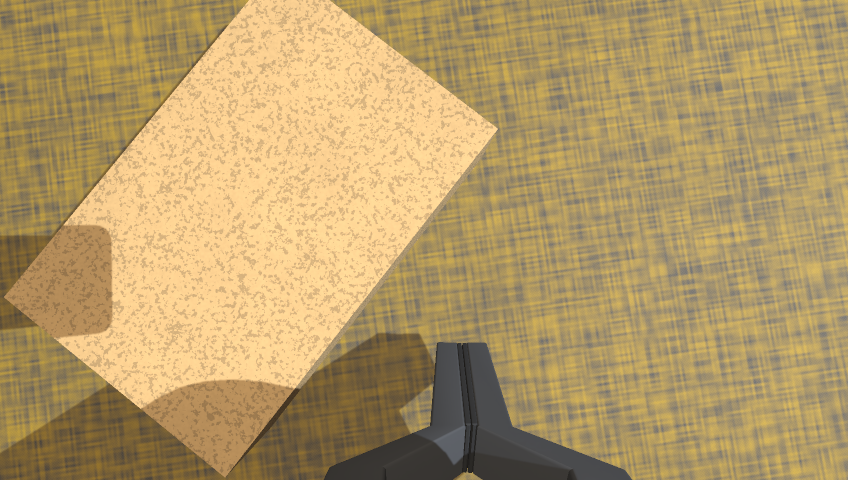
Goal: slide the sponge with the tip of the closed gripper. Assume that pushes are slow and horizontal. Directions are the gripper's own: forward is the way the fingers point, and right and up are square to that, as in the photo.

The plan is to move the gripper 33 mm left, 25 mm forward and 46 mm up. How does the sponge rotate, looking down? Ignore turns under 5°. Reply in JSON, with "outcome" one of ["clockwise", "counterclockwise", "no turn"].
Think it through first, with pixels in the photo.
The push goes from [460, 365] to [338, 167].
In the photo, it goes mostly up.
The center of mass is at [275, 218].
The push's line passes right of the center of mass.
Pushing up, right of the center of mass, turns it counterclockwise.
Answer: {"outcome": "counterclockwise"}
